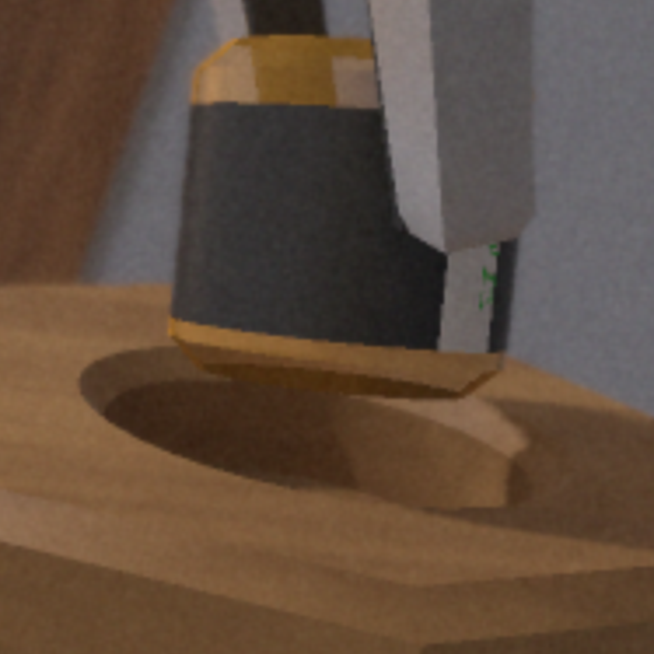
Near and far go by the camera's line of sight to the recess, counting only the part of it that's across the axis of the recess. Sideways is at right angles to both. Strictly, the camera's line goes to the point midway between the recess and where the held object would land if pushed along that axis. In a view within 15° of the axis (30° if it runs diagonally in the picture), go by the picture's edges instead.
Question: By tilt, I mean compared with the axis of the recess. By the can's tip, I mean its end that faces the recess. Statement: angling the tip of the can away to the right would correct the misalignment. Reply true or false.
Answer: false

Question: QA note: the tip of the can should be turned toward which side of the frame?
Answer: Left

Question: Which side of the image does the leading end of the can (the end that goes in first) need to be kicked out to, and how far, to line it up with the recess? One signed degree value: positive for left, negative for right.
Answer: 4°

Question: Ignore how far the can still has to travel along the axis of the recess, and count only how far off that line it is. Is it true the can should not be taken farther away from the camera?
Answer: No

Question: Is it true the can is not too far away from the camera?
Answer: Yes

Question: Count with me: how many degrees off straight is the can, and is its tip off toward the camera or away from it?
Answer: 10 degrees, toward the camera.

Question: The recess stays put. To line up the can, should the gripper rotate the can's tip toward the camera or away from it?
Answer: Rotate the tip 10° away from the camera.

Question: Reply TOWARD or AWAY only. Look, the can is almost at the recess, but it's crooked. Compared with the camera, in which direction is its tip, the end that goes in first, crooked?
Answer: TOWARD
